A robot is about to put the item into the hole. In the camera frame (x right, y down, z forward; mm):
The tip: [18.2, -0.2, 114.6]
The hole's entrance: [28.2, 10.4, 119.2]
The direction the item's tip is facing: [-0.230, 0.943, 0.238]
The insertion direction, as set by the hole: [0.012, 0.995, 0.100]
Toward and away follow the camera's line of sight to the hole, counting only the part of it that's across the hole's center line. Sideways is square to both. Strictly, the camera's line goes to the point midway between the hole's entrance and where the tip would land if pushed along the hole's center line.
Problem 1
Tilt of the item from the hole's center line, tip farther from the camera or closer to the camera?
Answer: Farther
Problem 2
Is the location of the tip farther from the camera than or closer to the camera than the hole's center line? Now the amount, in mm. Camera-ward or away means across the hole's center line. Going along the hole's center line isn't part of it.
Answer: 5.4 mm closer
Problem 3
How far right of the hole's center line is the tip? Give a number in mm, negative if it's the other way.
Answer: -9.0
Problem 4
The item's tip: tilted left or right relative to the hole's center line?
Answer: Left
